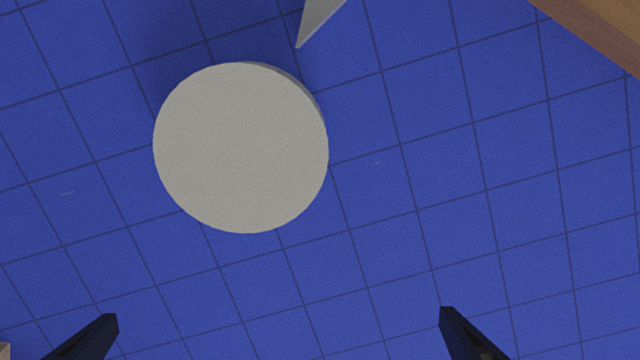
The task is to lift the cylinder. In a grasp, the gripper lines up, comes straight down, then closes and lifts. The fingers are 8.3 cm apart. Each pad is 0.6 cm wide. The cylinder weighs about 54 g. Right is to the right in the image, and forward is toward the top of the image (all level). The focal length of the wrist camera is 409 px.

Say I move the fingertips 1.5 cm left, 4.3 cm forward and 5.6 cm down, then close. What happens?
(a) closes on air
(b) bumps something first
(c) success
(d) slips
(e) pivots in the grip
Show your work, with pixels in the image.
Open fingertips: (130, 120) and (362, 117)
Their height above the table: 1.2 cm
Way in: clear.
The fingers overlap it by 0.9 cm from their tips.
Width at the pads: 5.7 cm
Once gripped, the pads press on it about 10° from head-on.
Weight: about 54 g
Center of mass: (246, 146), 1.0 cm horizontally from the middle of where it's gripped
The pads can hold that.
Answer: c
